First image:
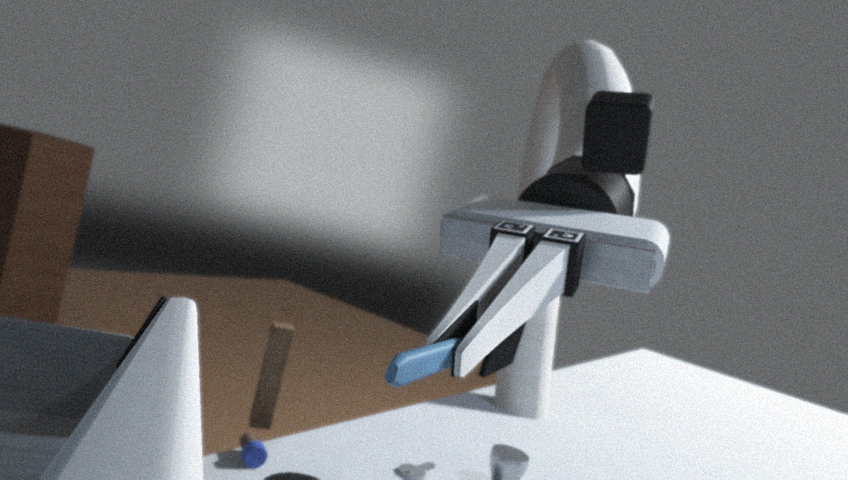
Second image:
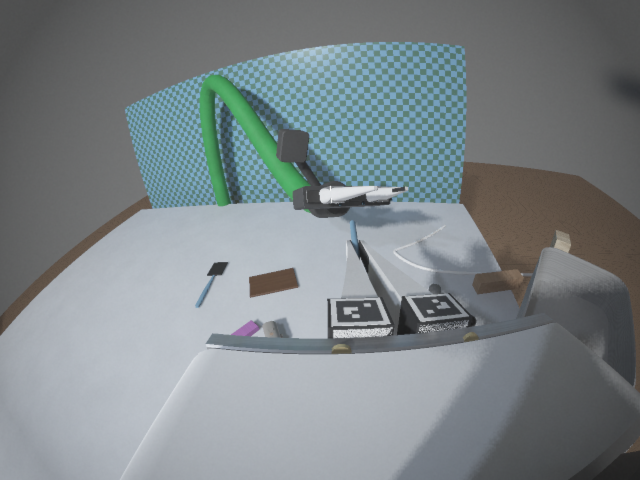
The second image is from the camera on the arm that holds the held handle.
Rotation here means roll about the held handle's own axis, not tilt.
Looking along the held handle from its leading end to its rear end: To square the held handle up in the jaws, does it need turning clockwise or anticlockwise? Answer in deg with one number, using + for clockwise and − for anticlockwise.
-9
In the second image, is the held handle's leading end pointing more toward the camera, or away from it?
away
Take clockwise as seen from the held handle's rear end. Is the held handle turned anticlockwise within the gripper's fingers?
yes
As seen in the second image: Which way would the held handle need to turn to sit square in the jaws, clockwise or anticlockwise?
clockwise
